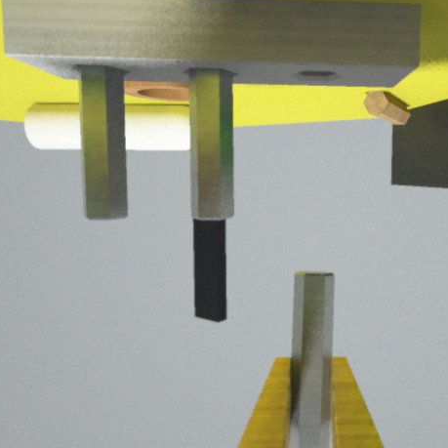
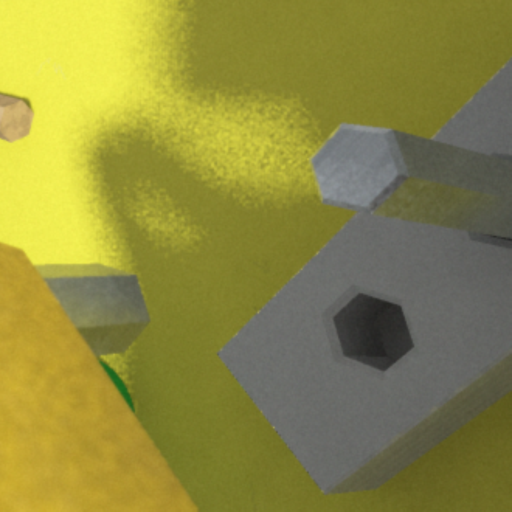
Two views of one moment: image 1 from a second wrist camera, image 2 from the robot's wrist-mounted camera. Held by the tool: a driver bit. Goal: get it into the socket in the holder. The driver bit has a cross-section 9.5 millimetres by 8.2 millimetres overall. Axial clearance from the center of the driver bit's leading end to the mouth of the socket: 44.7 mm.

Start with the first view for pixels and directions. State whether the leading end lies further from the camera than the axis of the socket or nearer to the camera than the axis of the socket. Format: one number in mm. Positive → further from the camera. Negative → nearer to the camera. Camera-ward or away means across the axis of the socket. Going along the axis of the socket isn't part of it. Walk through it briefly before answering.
The first view: leading end at (314, 272), socket at (316, 76)
The second view: leading end at (114, 306), socket at (367, 331)
Let g be the gap along the axis, d the offset away from the first view's camera, and s the offset to the right in the first view
s ≈ -0.2 mm
In the first view it looks 44.1 mm out along the axis: 0.98 g + 0.2 d = 44.1
In the second view it looks -1.2 mm across the axis (down is positive): -0.71 d + 0.71 s = -1.2
Solving: g = 44.7 mm, d = 1.5 mm
So: 1.5
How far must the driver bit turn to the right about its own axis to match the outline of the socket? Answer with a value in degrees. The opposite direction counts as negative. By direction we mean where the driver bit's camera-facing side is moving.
3
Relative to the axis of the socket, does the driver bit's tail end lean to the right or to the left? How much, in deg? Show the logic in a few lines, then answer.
Leading end at (314, 272)
30 mm back along its center line: (310, 402)
If it were straight, that would be at (313, 395)
The difference has a component of 3.4 px to the left
At about 4.24 px/mm, that's 3.4 / 4.24 = 0.8 mm
Its tail end leans asin(0.8 / 30) = 2° that way, so its leading end points to the right
So: 2° left
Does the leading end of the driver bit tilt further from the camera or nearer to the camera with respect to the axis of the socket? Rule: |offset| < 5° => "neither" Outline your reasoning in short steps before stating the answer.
If it were straight, the driver bit would be seen about 102° from end-on
It's seen about 94° from end-on
Its tail end leans 102 - 94 = 8° nearer to the camera, so its leading end points further from the camera
So: Further
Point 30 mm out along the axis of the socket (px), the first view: (315, 210)
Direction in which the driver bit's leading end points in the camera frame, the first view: [0.03, -1.00, 0.06]
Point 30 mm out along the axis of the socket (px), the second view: (215, 323)
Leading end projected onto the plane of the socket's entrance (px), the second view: (359, 321)
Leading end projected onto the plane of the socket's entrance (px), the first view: (315, 77)
